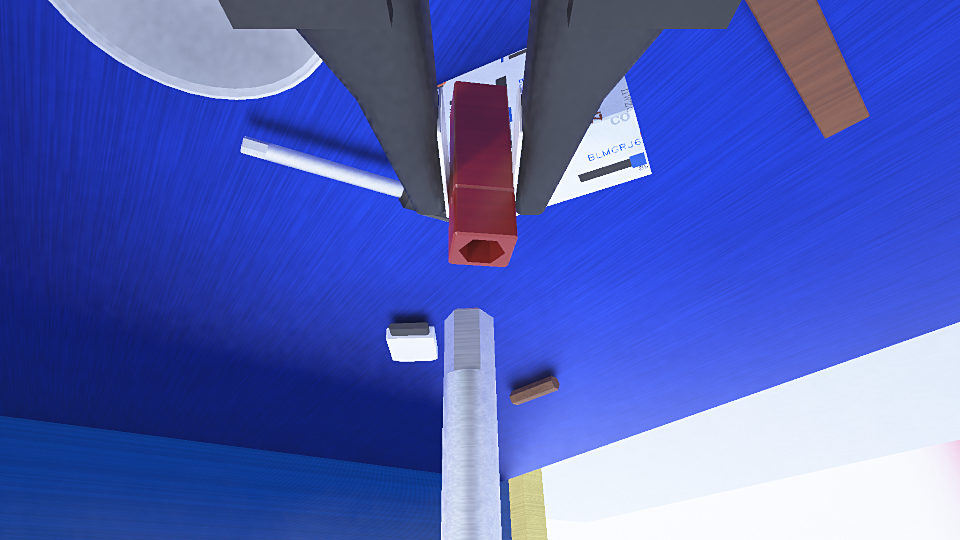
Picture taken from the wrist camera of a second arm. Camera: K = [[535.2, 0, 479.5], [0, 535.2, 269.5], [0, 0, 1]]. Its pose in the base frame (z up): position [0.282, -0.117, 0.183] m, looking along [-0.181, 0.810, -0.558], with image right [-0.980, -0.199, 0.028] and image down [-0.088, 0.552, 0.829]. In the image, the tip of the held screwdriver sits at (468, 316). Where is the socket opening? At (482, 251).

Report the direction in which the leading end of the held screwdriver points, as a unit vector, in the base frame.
[0.00, -0.04, -1.00]
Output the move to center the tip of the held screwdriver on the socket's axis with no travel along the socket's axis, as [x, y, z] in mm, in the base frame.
[-3.2, 3.9, -0.2]
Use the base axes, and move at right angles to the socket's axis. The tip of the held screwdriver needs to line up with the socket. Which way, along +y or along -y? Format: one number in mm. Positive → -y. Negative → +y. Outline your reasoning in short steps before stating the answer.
Move right ≈ 2.4 mm, along [-0.98, -0.20, 0.01]
Move farther from the camera ≈ 4.5 mm, along [-0.20, 0.98, -0.04]
y: 2.4 × -0.2 + 4.5 × 0.98 = 3.9 mm
Answer: -3.9
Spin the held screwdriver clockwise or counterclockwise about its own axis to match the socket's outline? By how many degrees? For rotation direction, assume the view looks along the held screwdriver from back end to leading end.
Clockwise, 13°
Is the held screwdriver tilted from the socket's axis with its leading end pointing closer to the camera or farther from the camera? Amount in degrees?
0°
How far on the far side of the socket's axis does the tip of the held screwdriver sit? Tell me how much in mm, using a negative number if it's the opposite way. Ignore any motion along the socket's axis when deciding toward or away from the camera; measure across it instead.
-4.5
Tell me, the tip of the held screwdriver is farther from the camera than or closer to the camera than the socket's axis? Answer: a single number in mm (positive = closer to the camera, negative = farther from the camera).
4.5
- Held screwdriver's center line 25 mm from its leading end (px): (470, 489)
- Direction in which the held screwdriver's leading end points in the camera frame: [-0.02, -0.85, 0.53]
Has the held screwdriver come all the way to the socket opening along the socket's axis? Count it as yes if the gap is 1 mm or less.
No
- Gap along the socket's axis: 14.9 mm
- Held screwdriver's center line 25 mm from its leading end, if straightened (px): (470, 489)
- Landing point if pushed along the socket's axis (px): (468, 237)
